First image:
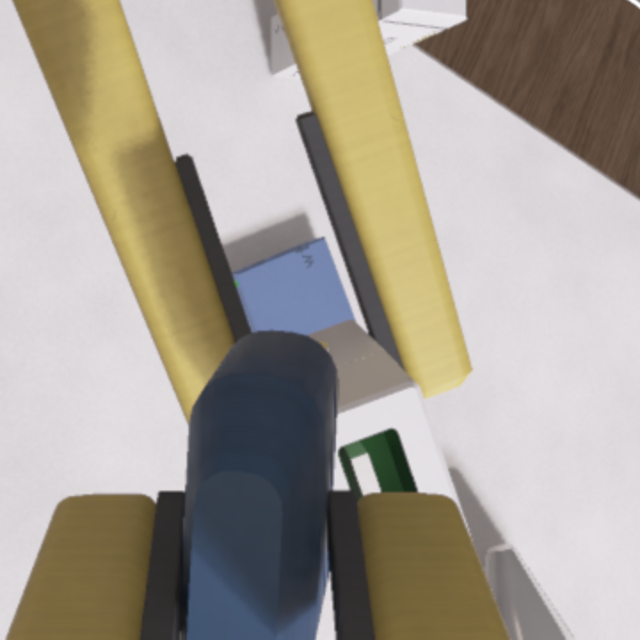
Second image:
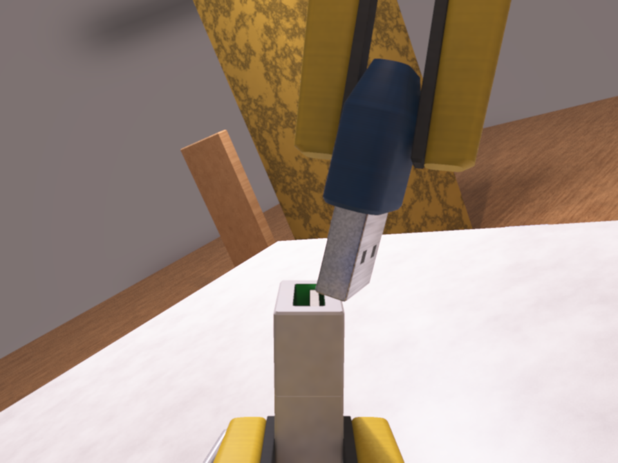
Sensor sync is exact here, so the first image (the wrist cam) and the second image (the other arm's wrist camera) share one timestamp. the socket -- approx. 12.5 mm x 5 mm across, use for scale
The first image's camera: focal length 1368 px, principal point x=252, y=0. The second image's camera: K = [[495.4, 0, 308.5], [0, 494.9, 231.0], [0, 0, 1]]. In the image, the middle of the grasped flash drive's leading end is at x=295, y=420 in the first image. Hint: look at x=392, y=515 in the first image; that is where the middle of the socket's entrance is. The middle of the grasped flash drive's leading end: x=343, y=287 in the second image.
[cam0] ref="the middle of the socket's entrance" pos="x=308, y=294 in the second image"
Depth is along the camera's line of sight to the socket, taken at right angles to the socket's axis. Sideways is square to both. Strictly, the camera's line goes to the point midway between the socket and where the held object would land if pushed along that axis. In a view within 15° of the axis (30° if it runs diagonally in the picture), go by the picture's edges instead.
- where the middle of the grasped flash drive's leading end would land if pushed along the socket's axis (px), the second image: x=343, y=315
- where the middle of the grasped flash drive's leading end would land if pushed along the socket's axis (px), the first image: x=289, y=408
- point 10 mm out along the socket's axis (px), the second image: x=308, y=233
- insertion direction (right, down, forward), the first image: [-0.08, 0.07, 0.99]
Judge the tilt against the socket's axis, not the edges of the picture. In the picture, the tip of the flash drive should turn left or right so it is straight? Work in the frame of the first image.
left
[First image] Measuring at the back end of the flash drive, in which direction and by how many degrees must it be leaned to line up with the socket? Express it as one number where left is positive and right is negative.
-12°
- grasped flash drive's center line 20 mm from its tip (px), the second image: x=378, y=146
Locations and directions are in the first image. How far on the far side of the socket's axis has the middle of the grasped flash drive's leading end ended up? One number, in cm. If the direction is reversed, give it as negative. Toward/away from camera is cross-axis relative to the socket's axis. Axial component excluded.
-1.10
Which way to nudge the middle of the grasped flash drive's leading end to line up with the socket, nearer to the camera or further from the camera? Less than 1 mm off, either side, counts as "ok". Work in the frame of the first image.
further
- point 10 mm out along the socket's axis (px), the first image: x=419, y=558
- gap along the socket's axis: 0.40 cm
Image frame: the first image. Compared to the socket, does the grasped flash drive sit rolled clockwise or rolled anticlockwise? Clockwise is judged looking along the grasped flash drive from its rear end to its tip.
clockwise
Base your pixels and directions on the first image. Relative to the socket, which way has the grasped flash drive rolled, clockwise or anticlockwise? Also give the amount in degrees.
22 deg clockwise
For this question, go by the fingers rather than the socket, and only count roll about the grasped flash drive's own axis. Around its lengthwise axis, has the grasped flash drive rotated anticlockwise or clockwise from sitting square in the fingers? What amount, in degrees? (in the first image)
3 deg clockwise
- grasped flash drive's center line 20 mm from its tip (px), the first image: x=259, y=513
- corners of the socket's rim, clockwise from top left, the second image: x=294, y=283, x=323, y=283, x=325, y=306, x=292, y=306
